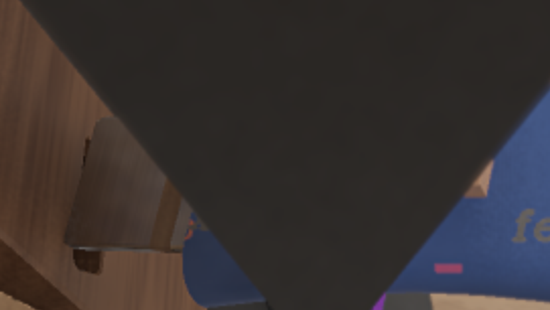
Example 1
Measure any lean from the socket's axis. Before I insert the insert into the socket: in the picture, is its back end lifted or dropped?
Dropped
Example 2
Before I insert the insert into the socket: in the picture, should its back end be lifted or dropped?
Lifted
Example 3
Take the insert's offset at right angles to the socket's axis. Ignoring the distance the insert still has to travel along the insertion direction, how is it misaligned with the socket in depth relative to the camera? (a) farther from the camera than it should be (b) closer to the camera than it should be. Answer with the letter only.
b
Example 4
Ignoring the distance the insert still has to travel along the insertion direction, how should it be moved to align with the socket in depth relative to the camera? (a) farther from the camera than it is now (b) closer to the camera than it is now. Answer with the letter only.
a
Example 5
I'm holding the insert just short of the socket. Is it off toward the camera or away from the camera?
It's off toward the camera.
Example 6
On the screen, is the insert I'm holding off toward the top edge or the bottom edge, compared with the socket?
top
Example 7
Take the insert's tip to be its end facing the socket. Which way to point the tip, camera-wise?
Toward the camera.
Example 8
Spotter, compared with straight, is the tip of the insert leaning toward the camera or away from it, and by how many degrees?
Away from the camera, 8°
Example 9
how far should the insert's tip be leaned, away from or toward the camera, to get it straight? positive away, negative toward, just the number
-8°
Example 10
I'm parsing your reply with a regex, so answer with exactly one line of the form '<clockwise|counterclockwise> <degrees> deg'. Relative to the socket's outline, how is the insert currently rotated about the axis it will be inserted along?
counterclockwise 4 deg
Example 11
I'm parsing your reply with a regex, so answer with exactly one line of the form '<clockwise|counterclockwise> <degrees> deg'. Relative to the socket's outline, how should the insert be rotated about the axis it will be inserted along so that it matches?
clockwise 4 deg
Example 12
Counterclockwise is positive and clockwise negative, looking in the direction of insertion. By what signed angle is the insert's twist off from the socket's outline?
+4°
